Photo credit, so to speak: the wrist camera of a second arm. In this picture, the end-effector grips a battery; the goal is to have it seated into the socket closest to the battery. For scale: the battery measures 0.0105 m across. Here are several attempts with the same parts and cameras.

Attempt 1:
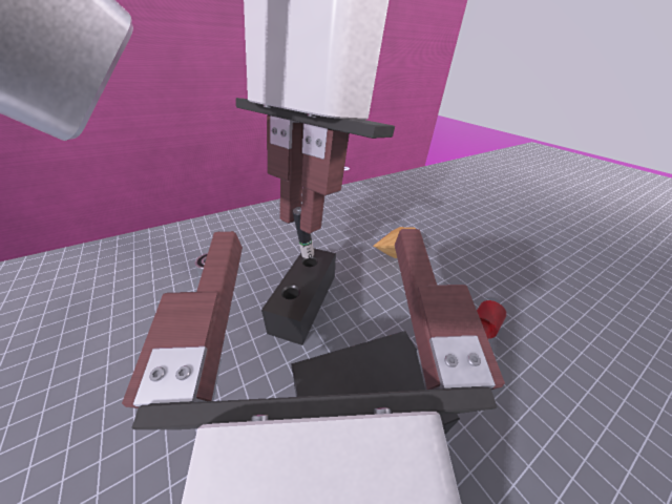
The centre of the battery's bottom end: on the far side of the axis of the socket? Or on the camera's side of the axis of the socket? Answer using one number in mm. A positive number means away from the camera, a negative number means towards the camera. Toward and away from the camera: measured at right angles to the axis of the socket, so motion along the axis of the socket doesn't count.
-1

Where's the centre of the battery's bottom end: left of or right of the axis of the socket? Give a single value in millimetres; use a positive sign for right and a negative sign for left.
-1

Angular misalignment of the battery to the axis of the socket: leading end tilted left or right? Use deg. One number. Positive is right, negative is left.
7

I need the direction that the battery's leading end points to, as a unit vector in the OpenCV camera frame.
[0.07, 0.74, 0.67]

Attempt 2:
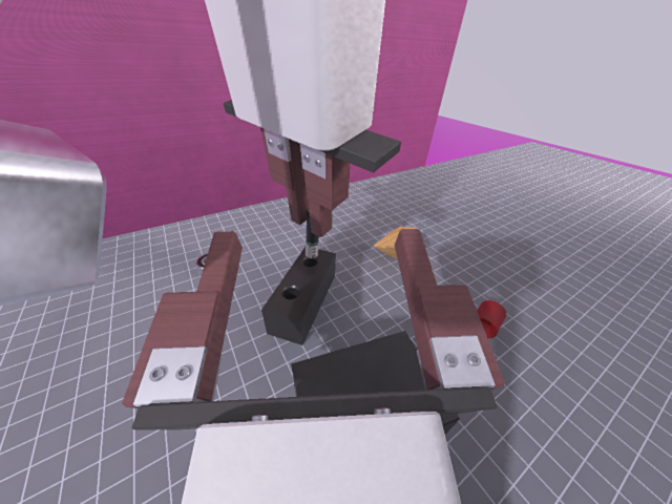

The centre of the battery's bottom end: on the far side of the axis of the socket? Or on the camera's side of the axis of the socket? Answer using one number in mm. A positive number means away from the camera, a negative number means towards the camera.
-1

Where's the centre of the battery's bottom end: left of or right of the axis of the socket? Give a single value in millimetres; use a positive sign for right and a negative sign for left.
1

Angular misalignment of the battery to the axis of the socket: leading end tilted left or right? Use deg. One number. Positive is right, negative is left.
-4

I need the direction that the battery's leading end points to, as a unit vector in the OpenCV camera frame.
[-0.11, 0.74, 0.67]

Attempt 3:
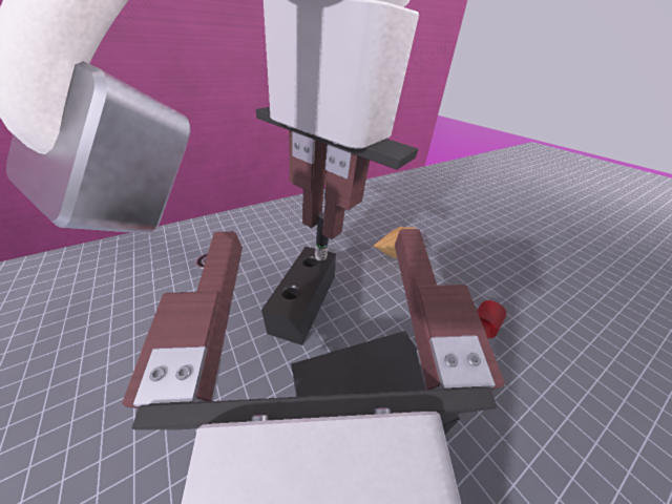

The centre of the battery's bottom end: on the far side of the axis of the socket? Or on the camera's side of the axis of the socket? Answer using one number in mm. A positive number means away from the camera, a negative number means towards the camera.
5

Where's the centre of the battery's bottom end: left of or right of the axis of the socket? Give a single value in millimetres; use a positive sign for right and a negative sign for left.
10

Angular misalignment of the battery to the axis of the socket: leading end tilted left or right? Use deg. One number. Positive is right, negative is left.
-4

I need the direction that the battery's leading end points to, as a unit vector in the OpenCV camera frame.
[-0.10, 0.75, 0.66]

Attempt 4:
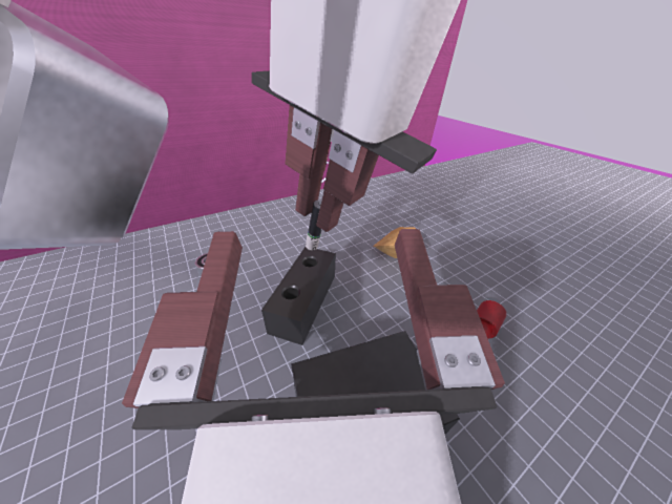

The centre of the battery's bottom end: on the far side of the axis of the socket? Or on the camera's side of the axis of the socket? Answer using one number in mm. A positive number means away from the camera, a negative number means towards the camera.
1

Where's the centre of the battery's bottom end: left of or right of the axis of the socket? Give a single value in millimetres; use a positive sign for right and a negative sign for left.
2

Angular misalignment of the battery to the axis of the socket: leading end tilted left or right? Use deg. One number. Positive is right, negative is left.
-9

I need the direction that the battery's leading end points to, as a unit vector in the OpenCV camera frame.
[-0.21, 0.65, 0.73]

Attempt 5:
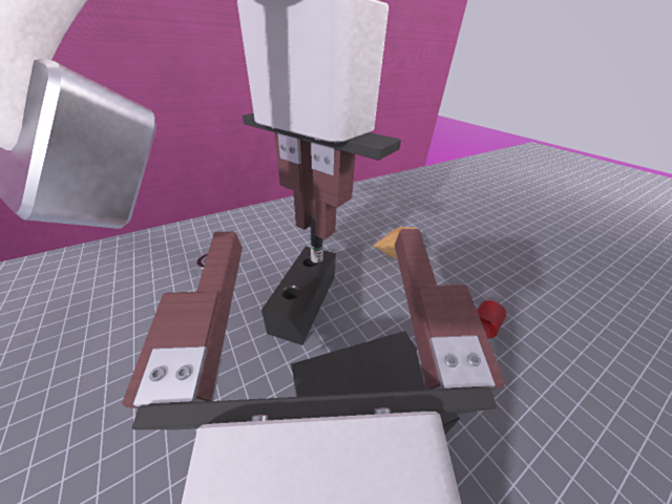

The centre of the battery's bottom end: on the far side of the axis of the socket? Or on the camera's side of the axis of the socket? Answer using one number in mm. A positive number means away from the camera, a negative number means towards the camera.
3

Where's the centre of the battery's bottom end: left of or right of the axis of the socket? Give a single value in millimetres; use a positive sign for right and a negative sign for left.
6

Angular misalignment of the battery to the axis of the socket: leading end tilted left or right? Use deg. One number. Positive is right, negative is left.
-1

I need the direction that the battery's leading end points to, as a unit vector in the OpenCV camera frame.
[-0.05, 0.78, 0.63]

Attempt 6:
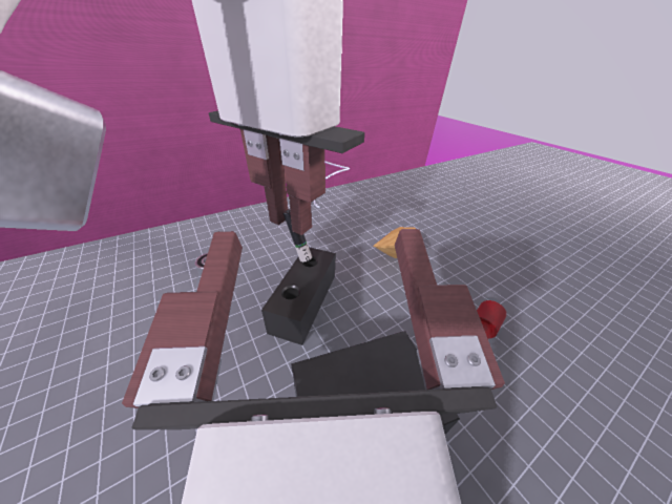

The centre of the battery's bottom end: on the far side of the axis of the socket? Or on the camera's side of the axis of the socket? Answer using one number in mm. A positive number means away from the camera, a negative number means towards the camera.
-1

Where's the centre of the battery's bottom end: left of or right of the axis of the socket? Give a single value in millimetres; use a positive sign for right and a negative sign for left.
-3

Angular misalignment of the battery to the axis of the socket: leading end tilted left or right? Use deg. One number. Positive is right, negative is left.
15

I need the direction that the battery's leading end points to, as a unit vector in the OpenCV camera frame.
[0.26, 0.87, 0.42]

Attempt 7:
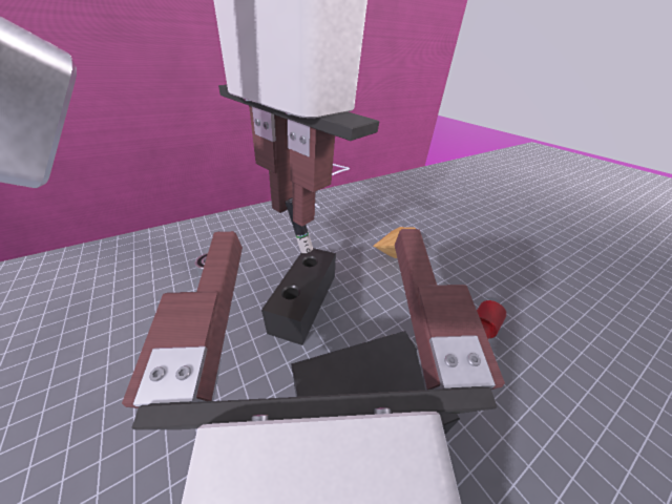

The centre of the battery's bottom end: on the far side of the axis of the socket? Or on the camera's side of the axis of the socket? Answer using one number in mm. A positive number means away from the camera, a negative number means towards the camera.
-2

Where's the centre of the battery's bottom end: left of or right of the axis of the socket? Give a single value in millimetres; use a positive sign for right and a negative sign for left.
-2

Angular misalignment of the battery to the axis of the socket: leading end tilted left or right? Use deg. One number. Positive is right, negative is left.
13

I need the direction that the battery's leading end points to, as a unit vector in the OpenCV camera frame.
[0.21, 0.85, 0.49]
